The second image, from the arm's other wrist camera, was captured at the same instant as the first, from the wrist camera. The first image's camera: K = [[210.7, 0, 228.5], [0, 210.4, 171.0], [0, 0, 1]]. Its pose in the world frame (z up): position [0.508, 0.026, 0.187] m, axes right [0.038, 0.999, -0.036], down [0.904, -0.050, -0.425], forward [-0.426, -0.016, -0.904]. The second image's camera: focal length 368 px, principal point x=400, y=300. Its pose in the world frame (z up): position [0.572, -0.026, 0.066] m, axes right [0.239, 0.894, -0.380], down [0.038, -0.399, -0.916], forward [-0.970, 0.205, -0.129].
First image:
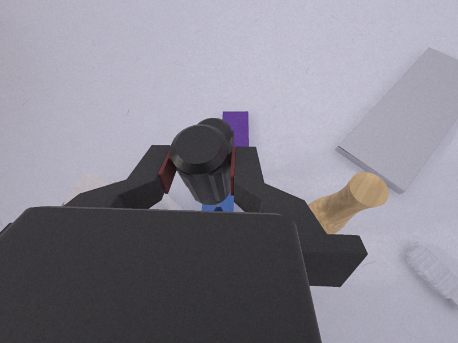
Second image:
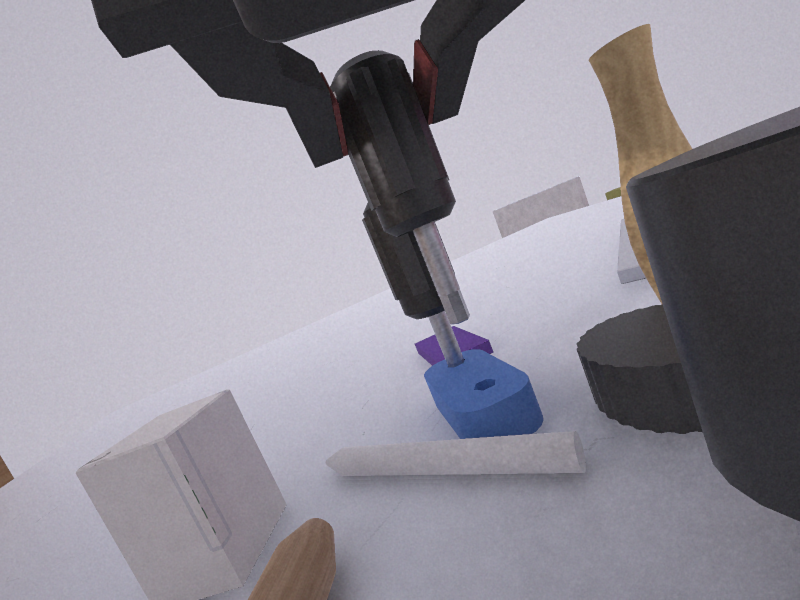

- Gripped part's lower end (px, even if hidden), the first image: x=216, y=203
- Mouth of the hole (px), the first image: x=218, y=211
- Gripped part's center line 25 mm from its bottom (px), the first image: x=212, y=191
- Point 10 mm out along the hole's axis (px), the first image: x=217, y=207
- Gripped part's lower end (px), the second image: x=460, y=320
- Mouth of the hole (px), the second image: x=484, y=384
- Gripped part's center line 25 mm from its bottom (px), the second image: x=431, y=247
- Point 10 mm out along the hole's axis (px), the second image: x=474, y=357
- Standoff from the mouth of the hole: 22.9 mm
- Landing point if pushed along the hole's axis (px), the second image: x=485, y=384
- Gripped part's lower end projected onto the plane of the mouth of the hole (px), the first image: x=218, y=210
